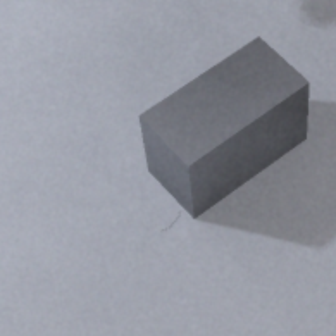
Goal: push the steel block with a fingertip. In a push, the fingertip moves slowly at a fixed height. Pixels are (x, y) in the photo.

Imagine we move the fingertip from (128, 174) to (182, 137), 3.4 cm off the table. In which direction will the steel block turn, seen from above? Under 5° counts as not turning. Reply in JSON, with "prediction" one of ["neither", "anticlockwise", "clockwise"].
{"prediction": "neither"}
